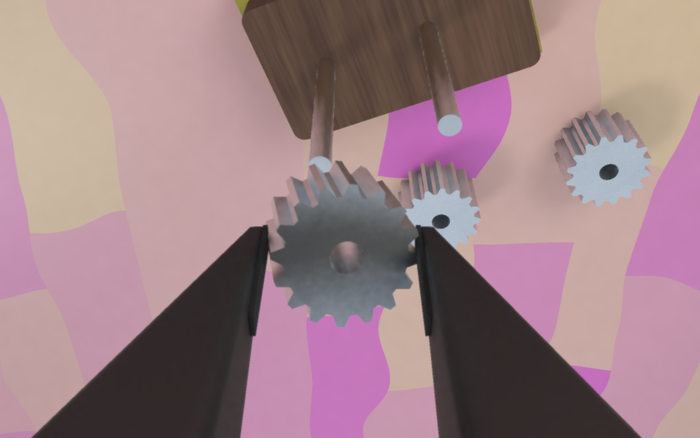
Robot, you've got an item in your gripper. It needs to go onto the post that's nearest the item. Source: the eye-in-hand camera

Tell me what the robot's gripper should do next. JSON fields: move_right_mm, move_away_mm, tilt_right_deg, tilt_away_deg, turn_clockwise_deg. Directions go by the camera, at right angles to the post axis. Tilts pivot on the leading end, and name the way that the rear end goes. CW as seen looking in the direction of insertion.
{"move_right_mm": -4.2, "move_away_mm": 0.7, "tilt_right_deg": -8, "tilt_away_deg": 19, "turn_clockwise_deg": 0}
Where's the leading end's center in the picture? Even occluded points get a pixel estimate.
(332, 226)
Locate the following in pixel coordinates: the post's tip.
(320, 166)
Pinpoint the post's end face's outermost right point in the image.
(331, 167)
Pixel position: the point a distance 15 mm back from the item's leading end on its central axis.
(341, 246)
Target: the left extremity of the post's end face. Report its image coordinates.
(308, 165)
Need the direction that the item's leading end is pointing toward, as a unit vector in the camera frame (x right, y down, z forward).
[-0.16, -0.31, 0.94]
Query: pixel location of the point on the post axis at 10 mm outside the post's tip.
(318, 185)
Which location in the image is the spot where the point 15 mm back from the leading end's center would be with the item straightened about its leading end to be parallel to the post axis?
(331, 264)
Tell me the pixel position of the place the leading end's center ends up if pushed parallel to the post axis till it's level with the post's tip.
(334, 165)
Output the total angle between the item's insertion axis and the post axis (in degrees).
20 degrees
